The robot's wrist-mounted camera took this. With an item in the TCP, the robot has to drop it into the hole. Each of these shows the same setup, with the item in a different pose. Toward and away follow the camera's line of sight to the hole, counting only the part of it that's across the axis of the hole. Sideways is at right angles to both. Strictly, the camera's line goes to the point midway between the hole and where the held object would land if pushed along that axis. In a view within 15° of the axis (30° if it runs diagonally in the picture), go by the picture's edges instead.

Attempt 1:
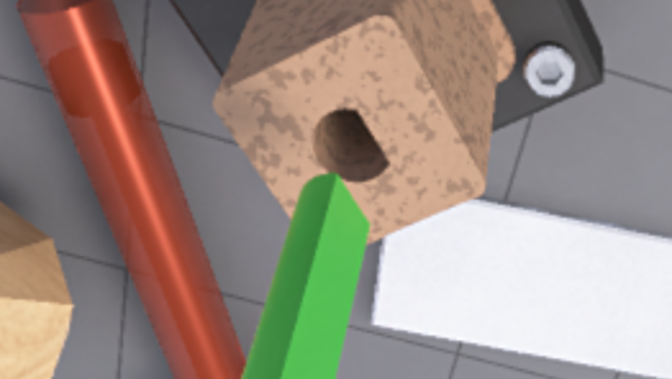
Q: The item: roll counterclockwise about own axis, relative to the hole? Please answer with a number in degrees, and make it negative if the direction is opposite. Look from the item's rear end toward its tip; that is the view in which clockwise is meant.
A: 0
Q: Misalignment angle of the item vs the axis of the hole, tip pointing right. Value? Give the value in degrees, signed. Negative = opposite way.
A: 0
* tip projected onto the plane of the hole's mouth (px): (351, 146)

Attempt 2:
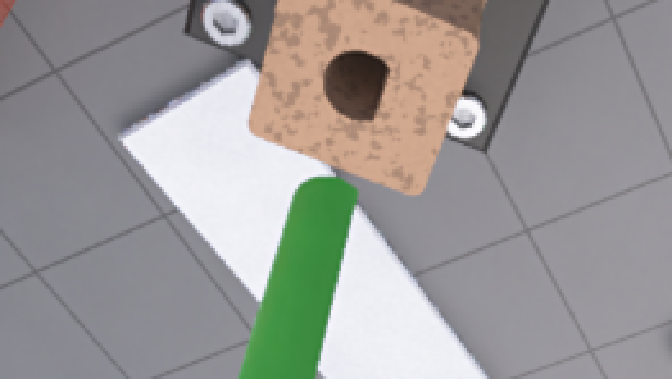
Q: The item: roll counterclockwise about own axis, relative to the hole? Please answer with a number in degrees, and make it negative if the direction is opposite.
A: 0
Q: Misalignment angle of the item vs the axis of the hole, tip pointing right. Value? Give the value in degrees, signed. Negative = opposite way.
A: 0
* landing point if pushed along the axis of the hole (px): (361, 87)

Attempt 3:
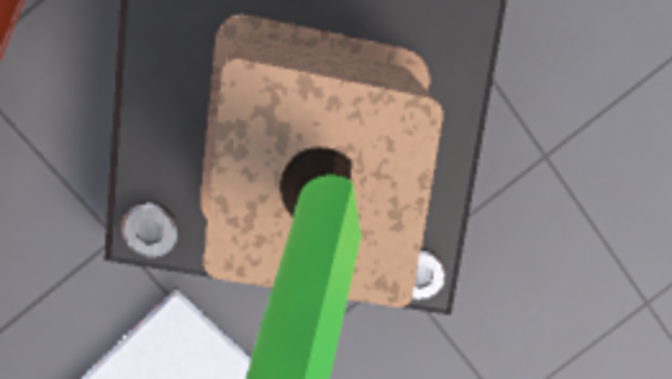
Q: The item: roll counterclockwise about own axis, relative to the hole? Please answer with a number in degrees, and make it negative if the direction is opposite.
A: 15
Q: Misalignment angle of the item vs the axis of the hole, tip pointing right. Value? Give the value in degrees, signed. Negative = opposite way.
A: 11
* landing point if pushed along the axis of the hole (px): (335, 199)

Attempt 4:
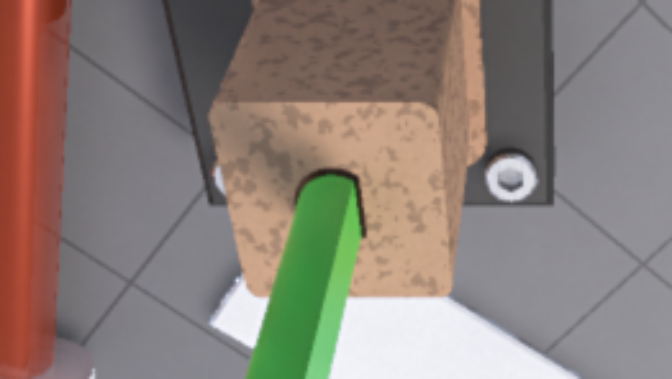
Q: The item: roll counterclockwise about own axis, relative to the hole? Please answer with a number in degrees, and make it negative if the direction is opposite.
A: 0
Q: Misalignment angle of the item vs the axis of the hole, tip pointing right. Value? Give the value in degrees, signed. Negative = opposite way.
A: 0
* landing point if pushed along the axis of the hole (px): (337, 206)

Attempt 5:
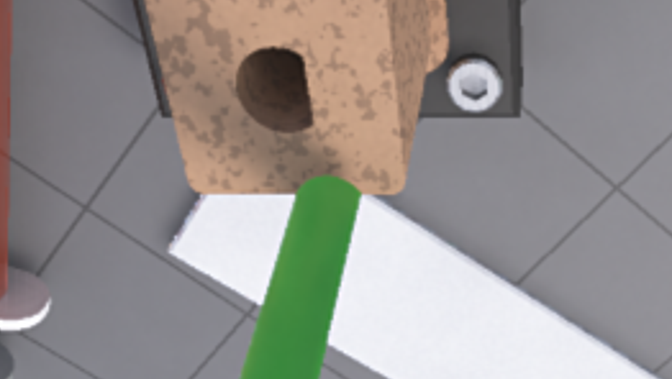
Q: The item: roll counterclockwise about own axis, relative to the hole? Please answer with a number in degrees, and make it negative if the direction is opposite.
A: -26
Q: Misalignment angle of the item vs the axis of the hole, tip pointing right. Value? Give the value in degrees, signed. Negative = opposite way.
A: 0
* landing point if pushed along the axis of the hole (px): (335, 197)

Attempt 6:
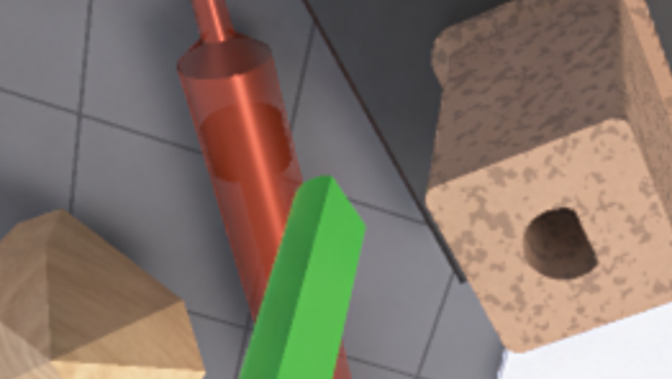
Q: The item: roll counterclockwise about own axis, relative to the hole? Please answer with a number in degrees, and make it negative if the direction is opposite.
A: 3
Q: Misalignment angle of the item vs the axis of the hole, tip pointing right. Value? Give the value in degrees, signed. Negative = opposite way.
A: 0
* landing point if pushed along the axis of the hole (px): (332, 206)

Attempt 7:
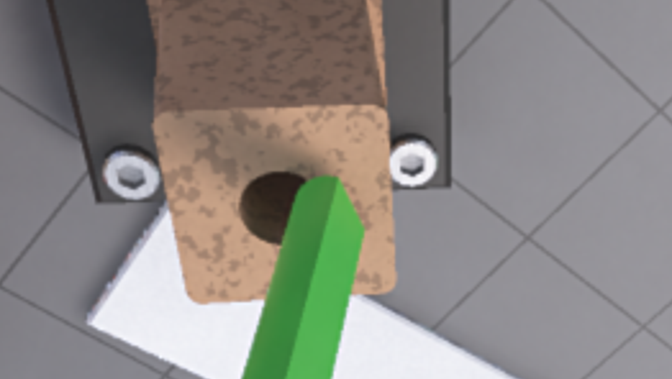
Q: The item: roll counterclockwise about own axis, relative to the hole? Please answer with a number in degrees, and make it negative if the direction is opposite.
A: 21
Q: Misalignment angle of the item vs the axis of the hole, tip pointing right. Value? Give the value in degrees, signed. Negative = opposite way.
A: 11
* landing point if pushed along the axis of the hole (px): (333, 203)

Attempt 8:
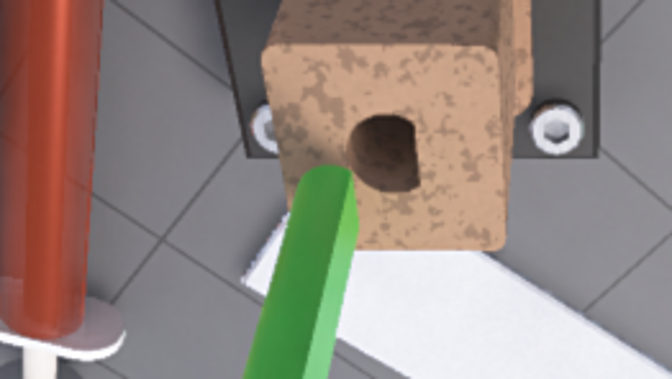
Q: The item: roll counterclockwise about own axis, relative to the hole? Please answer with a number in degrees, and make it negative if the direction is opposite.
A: 0
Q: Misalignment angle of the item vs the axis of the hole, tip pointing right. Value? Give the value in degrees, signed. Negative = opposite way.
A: 0
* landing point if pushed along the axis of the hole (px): (335, 193)
